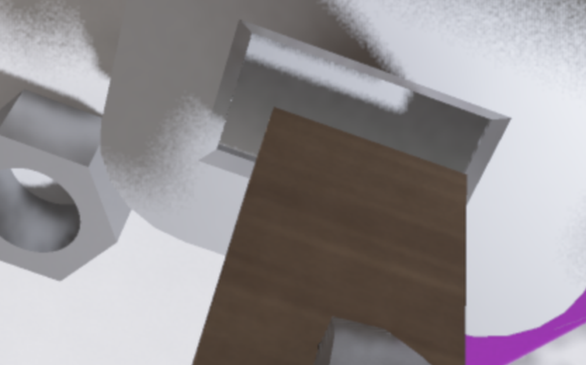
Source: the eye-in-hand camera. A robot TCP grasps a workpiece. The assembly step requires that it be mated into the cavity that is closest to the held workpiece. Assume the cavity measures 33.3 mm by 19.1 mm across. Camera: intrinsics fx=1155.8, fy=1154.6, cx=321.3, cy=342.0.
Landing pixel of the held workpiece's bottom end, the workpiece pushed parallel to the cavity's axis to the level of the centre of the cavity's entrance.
[361, 152]

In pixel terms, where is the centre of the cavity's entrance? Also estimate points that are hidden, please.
[348, 140]

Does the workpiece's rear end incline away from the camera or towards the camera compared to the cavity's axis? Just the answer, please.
towards

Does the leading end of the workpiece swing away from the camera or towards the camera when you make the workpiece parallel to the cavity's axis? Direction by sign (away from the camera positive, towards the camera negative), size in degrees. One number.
-6

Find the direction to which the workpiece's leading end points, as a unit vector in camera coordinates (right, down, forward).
[0.10, -0.60, 0.79]

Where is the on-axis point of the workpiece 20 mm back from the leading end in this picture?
[342, 258]

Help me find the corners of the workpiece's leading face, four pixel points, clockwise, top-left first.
[279, 112], [457, 174], [428, 236], [257, 178]

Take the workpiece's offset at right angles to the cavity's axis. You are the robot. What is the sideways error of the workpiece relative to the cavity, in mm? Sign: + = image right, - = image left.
+2.0 mm

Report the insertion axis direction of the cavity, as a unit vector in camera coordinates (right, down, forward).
[0.14, -0.67, 0.72]

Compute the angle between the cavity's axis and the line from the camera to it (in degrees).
34

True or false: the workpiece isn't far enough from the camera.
False

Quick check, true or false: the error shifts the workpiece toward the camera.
False

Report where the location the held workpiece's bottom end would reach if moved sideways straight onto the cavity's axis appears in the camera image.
[343, 163]

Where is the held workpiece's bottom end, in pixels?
[356, 176]

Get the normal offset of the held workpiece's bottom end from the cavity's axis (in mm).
2.5
